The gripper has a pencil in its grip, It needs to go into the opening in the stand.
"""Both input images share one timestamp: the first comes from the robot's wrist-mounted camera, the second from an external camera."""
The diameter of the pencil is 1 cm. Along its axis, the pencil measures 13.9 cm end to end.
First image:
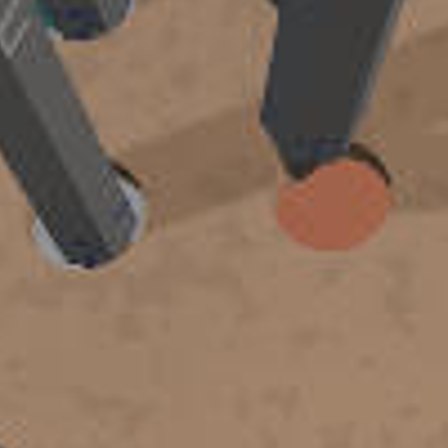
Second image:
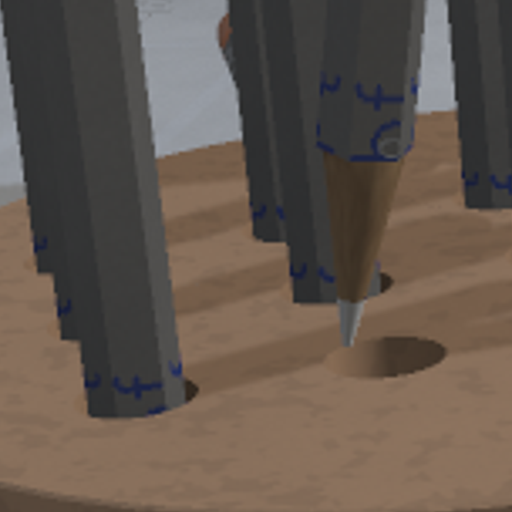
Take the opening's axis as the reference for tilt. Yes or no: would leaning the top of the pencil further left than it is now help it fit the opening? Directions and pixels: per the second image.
yes
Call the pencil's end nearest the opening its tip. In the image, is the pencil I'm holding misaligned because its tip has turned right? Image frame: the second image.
No
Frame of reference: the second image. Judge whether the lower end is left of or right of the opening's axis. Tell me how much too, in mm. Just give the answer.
Left, 3.8 mm
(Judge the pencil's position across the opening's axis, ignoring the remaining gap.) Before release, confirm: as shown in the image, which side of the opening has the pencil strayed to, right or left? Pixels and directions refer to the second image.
Left
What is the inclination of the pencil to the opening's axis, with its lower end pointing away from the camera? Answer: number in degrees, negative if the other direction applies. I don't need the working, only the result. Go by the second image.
5
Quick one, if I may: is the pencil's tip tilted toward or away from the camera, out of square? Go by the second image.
Away
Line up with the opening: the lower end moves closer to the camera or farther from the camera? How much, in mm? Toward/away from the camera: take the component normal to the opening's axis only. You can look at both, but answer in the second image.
Closer, 0.7 mm
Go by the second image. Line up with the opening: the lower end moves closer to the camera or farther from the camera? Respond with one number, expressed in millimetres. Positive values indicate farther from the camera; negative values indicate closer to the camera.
-0.7
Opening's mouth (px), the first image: (331, 194)
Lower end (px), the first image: (295, 179)
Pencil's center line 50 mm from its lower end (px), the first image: (338, 17)
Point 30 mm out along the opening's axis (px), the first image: (306, 77)
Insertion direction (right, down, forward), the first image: [0.00, 0.28, 0.96]
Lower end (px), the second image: (347, 345)
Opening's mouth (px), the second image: (385, 357)
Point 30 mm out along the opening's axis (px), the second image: (357, 73)
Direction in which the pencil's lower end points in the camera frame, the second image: [-0.09, 0.91, 0.40]
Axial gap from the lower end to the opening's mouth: 1.4 mm
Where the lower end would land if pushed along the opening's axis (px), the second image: (348, 358)
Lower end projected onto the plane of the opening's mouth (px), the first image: (296, 184)
